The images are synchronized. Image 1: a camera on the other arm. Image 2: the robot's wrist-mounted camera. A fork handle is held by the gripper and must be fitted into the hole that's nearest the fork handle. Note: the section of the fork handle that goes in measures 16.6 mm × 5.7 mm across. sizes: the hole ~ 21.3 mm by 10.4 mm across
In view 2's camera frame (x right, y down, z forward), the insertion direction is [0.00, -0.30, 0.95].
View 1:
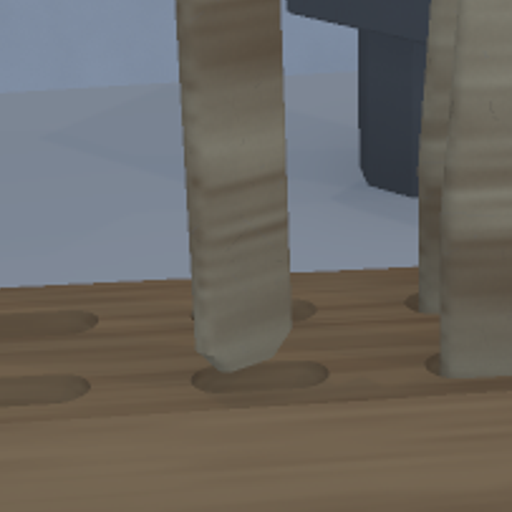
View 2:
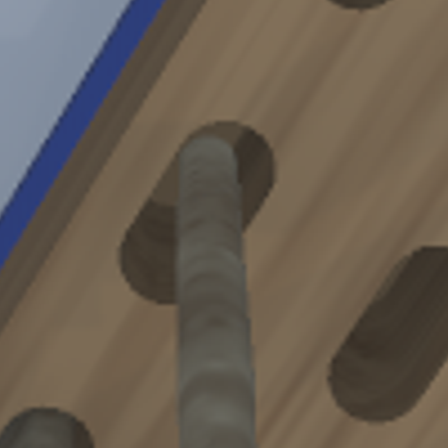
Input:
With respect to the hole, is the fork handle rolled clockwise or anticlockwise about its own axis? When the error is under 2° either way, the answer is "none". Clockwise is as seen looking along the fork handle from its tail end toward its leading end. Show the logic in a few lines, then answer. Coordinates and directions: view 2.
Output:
Across its leading end, its midline runs from [192, 205] to [226, 204]
Matched to the hole, that would run from [194, 196] to [223, 213]
So it's rolled about 33° anticlockwise
So: Anticlockwise
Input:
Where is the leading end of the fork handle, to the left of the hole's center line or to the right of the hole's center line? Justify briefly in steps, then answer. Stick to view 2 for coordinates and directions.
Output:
Leading end at [209, 205], hole at [196, 214]
Gap along the axis ≈ 2.6 mm
Pushed straight in, it lands at [208, 197]
Its miss has a component of 12.4 px to the right
Scale that way ≈ 9.81 px/mm
Offset = 12.4 / 9.81 = 1.3 mm
So: Right
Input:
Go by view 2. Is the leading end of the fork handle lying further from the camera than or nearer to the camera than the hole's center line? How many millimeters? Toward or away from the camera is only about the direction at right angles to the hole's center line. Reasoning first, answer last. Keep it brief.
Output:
View 2: leading end at [209, 205], hole at [196, 214]
View 1: leading end at [245, 361], hole at [260, 376]
Let g be the gap along the axis, d the offset away from view 2's camera, and s the offset to the right in view 2
s ≈ 1.3 mm
In view 2 it looks -0.9 mm out along the axis: 0.3 g + 0.95 d - 0.01 s = -0.9
In view 1 it looks 2.4 mm out along the axis: 0.9 g + 0.24 d + 0.35 s = 2.4
Solving: g = 2.6 mm, d = -1.8 mm
So: 1.8 mm nearer
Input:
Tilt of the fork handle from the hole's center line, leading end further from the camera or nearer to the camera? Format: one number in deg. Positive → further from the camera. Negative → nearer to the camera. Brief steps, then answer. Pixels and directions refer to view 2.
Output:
If it were straight, the fork handle would be seen about 17° from end-on
It's seen about 17° from end-on
Its tail end leans 17 - 17 = 0°
So: 0
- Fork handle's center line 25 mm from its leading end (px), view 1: [238, 207]
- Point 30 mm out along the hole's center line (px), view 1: [252, 192]
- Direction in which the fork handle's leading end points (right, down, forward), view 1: [-0.01, 0.93, 0.37]
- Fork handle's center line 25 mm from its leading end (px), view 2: [212, 288]
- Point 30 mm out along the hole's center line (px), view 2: [198, 316]
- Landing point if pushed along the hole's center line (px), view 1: [246, 376]
